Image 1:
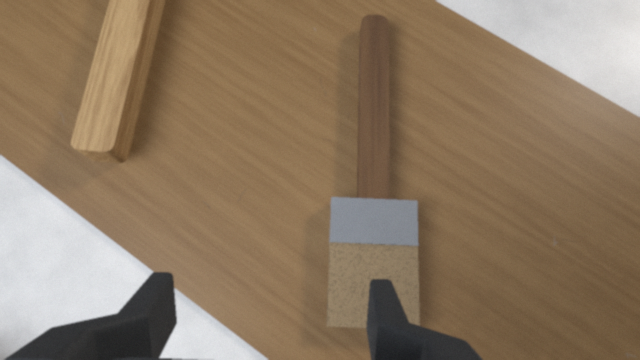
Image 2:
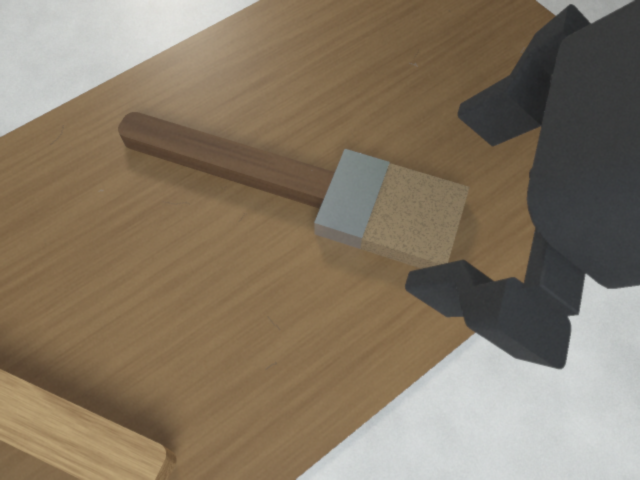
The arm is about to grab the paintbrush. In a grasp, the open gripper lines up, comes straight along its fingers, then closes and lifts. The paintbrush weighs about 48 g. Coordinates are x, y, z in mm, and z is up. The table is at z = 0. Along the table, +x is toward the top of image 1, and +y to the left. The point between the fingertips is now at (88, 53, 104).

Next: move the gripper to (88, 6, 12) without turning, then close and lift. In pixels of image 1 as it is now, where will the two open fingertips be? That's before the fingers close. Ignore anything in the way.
(313, 304) and (433, 308)

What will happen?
It's held firmly, and lifts cleanly.

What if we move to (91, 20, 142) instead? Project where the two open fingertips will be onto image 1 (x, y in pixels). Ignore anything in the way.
(263, 286) and (514, 294)

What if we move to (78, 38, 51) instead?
(242, 324) and (387, 329)

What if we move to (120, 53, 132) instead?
(157, 187) and (375, 194)

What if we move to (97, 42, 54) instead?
(234, 281) and (377, 285)

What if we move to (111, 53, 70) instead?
(204, 246) and (356, 251)

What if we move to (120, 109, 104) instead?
(25, 208) and (208, 214)
